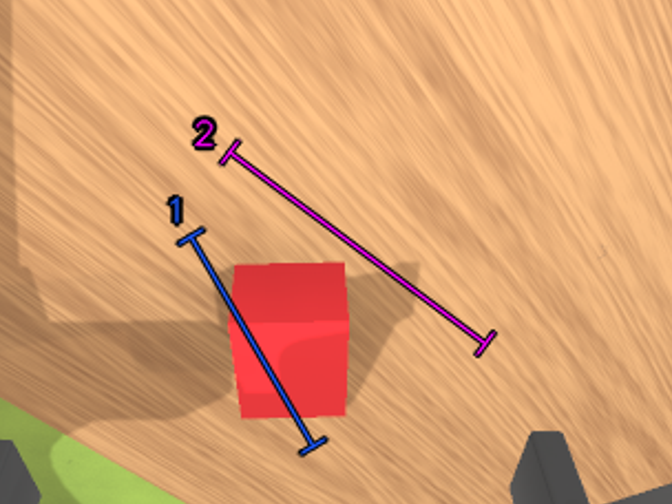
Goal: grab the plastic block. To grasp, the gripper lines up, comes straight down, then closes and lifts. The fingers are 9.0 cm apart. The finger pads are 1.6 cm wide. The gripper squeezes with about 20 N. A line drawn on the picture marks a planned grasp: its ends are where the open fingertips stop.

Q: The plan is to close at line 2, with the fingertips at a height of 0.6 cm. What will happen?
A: It slips out as the fingers close.
